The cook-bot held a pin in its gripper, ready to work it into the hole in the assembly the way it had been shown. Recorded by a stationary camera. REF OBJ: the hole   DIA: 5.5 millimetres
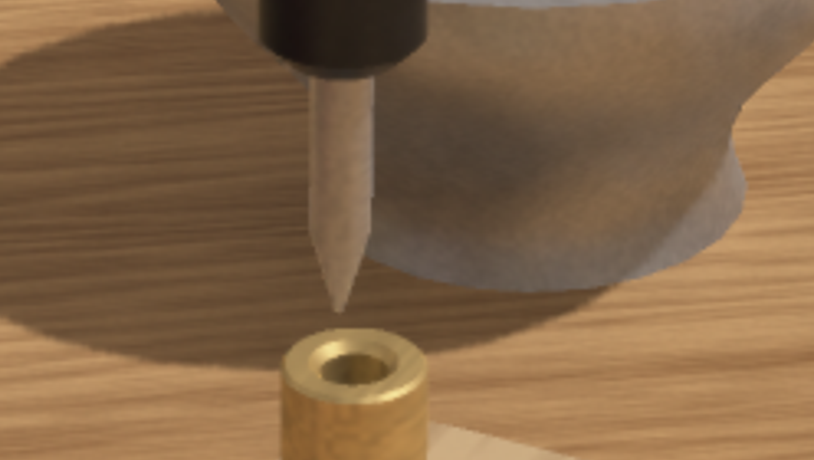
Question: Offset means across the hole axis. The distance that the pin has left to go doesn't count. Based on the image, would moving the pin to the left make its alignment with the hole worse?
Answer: Yes

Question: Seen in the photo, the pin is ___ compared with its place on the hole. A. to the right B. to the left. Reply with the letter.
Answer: B

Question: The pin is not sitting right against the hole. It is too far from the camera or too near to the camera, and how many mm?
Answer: Too near to the camera, by 3 mm.
